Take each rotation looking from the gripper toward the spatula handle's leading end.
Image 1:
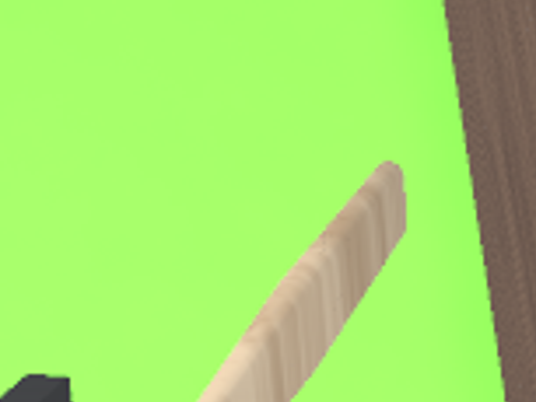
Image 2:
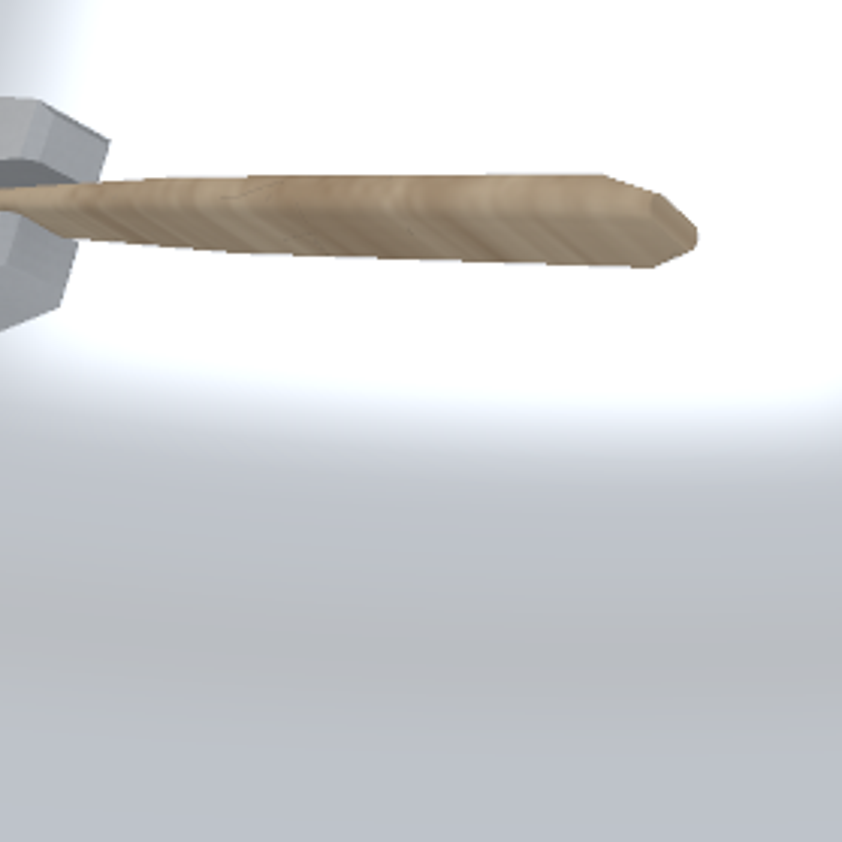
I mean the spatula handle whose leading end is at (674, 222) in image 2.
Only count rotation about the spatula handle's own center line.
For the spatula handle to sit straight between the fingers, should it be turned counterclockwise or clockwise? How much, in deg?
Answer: clockwise, 4°
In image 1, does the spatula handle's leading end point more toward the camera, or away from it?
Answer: away
